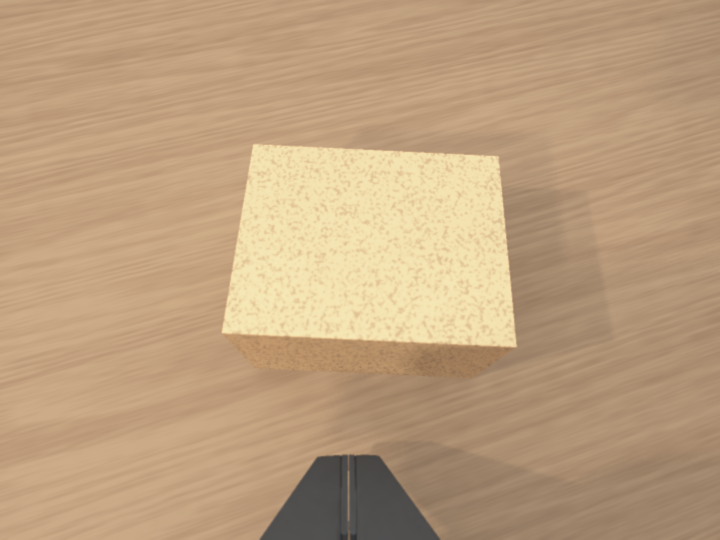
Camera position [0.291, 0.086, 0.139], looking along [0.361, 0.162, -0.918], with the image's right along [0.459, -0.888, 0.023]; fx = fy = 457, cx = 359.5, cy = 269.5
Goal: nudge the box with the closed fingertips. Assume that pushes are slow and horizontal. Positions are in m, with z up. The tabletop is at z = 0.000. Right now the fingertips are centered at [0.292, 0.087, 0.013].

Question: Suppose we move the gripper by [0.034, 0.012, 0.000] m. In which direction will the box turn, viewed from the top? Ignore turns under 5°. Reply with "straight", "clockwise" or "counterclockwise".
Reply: straight

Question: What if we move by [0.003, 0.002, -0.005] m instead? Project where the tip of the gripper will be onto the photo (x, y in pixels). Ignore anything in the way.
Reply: [347, 447]
